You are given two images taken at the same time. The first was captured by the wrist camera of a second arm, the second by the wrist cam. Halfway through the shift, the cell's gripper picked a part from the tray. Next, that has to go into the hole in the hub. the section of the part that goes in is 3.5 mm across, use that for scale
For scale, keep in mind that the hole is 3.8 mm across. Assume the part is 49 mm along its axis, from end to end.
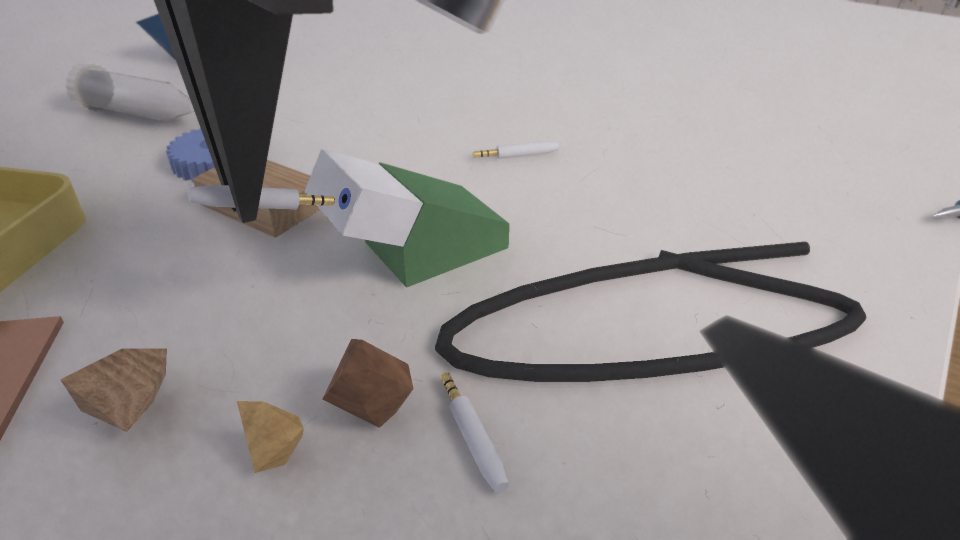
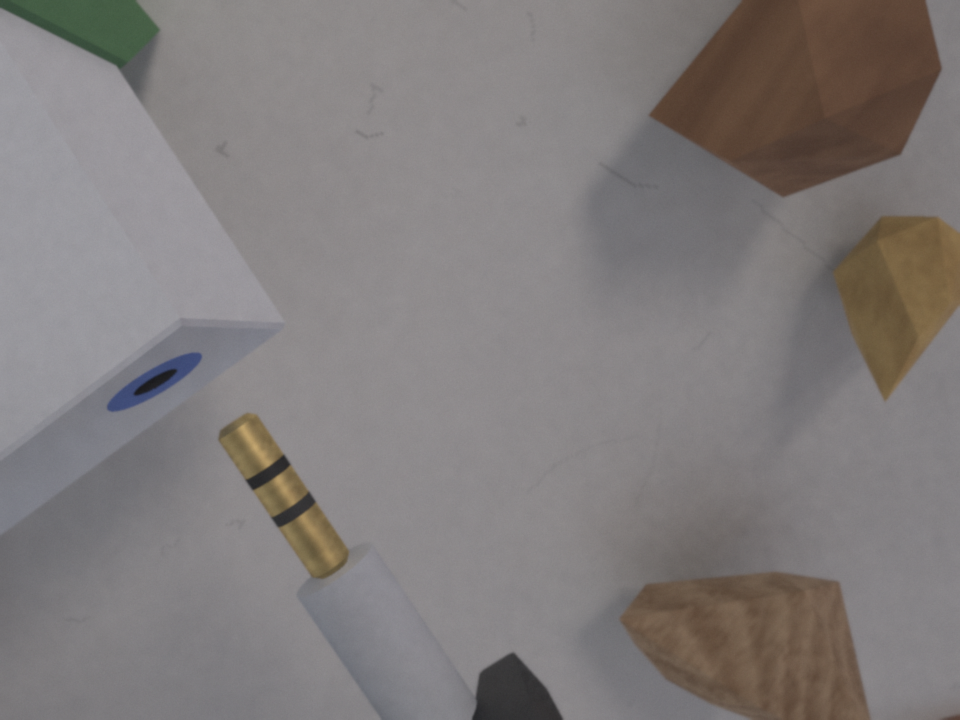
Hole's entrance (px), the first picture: (344, 198)
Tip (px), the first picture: (333, 200)
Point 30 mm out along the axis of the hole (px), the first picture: (268, 181)
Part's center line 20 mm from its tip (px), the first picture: (278, 198)
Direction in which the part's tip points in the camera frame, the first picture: [0.82, -0.02, 0.57]
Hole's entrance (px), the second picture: (155, 381)
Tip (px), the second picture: (233, 421)
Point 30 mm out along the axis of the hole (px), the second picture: (368, 713)
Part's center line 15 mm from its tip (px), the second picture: (341, 579)
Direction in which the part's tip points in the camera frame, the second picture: [-0.53, -0.84, -0.12]
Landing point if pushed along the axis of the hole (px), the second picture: (192, 357)
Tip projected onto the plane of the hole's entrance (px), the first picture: (347, 204)
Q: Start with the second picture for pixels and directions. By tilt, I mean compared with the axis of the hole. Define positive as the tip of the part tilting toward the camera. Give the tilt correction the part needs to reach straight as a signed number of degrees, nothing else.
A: -11.9
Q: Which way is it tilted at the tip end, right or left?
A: left
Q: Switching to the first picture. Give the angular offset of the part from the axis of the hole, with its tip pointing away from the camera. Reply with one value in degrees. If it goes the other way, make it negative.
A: -7.1
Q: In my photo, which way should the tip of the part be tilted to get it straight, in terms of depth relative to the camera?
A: Away from the camera
